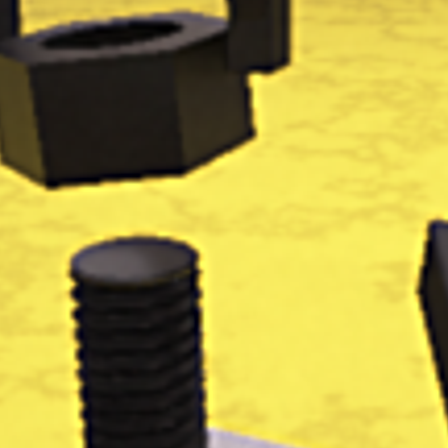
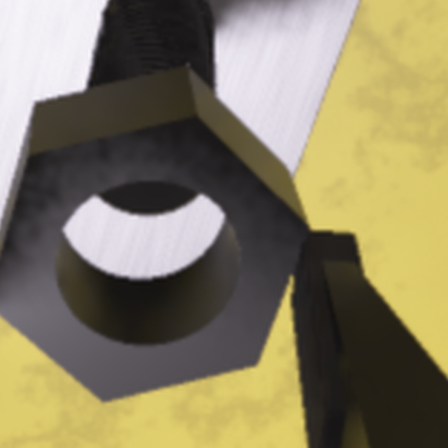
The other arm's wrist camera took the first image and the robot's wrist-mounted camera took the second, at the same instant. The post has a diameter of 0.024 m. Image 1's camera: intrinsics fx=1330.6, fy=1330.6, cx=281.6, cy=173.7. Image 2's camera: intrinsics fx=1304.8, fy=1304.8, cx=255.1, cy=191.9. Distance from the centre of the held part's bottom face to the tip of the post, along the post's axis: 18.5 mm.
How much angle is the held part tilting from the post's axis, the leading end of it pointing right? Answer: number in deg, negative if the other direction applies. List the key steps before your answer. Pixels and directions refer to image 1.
Leading end at [128, 152]
20 mm back along its center line: [112, 37]
If it were straight, that would be at [121, 36]
The difference has a component of 8.8 px left
At about 6.05 px/mm, that's 8.8 / 6.05 = 1.5 mm
Its tail end leans asin(1.5 / 20) = 4° that way, so its leading end points right
Final answer: +4

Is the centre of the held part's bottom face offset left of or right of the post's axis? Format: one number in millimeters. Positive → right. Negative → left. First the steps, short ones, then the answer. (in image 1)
Leading end at [128, 152], post at [134, 255]
Gap along the axis ≈ 18.5 mm
Pushed straight on, it lands at [134, 254]
Its miss has a component of 0.1 px right
Scale that way ≈ 5.77 px/mm
Offset = 0.1 / 5.77 = 0.0 mm
Final answer: 0.0
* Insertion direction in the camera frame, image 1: [0.03, 0.96, 0.28]
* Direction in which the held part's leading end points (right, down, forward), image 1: [0.10, 0.96, 0.28]
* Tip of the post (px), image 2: [146, 153]
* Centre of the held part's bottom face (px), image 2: [142, 202]
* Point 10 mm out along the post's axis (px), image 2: [144, 179]
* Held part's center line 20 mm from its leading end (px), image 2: [148, 264]
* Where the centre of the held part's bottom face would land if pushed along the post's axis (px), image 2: [146, 153]
